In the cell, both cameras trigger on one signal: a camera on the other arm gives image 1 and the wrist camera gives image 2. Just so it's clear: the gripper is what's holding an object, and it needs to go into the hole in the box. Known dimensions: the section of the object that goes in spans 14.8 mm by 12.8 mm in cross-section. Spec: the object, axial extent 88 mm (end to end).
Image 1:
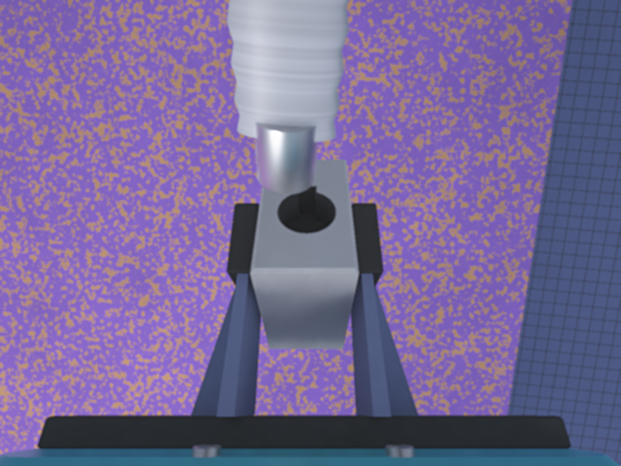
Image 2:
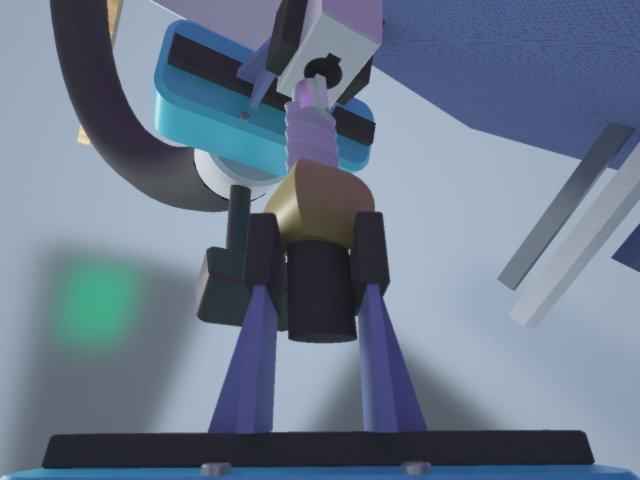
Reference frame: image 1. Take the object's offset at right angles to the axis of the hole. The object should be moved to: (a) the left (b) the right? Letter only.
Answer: b

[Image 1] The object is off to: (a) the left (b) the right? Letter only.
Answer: a

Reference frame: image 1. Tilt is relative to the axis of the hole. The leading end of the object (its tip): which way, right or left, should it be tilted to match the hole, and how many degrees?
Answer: Right, 4°

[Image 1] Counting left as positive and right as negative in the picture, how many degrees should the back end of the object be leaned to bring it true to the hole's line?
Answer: 4°

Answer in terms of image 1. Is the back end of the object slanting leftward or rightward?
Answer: It slants rightward.

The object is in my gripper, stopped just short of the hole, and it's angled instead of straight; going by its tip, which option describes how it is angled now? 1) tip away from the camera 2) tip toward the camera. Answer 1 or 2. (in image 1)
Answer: 2

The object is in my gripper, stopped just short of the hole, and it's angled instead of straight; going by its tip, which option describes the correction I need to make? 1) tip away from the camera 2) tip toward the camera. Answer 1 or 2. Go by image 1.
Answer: 1

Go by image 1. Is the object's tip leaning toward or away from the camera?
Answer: It's leaning toward the camera.
